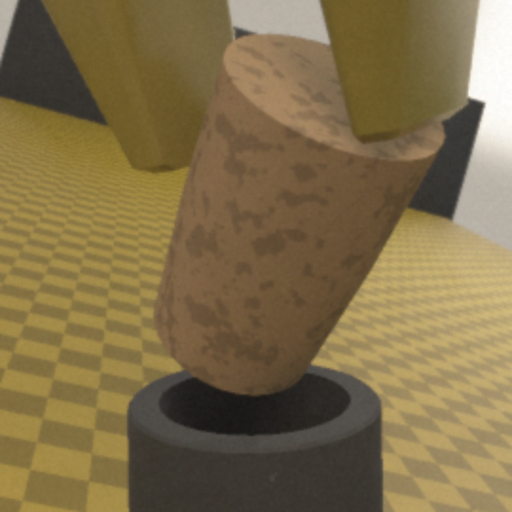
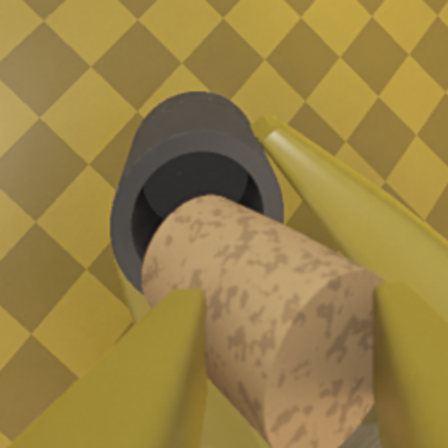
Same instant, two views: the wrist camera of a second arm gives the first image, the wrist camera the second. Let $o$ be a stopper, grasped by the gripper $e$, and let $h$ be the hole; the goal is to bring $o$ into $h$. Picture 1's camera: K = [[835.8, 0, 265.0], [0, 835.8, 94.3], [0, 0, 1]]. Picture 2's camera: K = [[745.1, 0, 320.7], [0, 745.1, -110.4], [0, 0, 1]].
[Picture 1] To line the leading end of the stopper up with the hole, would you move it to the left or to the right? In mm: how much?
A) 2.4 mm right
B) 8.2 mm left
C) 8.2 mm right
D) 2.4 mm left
A

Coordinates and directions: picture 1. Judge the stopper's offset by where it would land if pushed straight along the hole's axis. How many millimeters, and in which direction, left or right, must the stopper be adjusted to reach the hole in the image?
2.4 mm, right

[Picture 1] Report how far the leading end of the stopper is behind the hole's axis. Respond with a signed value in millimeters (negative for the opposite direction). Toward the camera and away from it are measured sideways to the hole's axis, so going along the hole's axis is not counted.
-2.0

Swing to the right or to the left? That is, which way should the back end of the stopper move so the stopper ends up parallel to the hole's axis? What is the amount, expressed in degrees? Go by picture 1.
Left, 19 degrees

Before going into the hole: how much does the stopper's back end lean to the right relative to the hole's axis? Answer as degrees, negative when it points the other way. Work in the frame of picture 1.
19

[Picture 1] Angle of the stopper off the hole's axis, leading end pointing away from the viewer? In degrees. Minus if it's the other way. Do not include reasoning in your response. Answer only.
28

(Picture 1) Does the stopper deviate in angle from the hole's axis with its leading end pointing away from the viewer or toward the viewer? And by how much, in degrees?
Away, 28 degrees
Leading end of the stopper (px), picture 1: (233,328)
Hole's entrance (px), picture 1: (254,398)
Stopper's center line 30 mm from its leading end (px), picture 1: (322,121)
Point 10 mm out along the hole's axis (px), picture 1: (253,316)
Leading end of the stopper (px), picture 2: (195,255)
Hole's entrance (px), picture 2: (198,219)
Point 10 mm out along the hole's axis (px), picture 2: (199,237)
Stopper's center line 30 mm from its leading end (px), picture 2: (316,349)
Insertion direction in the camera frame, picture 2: [-0.18, 0.12, 0.98]
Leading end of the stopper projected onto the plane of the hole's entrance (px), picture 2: (194,237)
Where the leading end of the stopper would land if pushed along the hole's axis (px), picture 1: (234,404)
